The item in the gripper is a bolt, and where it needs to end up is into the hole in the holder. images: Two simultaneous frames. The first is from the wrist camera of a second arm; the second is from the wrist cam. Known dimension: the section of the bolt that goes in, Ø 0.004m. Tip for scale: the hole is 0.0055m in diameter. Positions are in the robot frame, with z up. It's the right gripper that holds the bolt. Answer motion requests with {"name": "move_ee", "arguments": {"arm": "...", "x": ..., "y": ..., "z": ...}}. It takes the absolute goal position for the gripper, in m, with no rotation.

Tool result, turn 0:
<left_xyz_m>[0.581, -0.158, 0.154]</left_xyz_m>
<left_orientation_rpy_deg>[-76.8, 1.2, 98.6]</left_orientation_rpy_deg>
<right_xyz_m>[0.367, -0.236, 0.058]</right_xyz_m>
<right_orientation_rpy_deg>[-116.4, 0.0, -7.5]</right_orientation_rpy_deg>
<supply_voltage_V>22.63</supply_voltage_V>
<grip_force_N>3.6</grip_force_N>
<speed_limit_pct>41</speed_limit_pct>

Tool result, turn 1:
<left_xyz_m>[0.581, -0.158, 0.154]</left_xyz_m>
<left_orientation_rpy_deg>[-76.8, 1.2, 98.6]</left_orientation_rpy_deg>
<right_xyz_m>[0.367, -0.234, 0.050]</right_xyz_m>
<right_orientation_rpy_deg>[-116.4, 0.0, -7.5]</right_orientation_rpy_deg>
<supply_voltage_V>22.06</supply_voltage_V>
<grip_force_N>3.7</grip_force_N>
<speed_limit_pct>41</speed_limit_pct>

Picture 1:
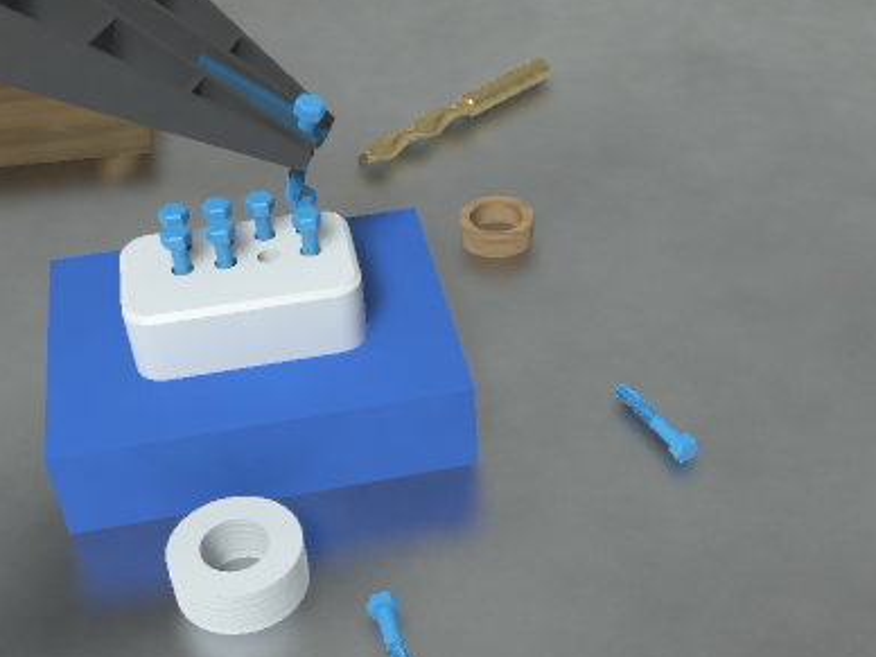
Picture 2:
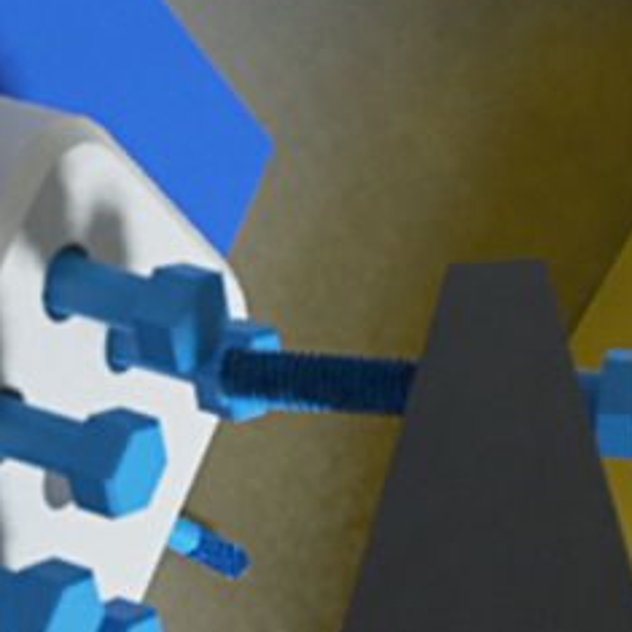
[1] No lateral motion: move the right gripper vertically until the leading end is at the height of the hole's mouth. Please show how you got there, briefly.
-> Now at [0.367, -0.234, 0.050]
Move by [0.000, 0.000, -0.012]
x: 0.367 + 0.000 = 0.367
y: -0.234 + 0.000 = -0.234
z: 0.050 - 0.012 = 0.038
Answer: {"name": "move_ee", "arguments": {"arm": "right", "x": 0.367, "y": -0.234, "z": 0.038}}
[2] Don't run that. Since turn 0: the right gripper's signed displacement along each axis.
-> [0.000, 0.002, -0.008]
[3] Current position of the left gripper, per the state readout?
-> [0.581, -0.158, 0.154]
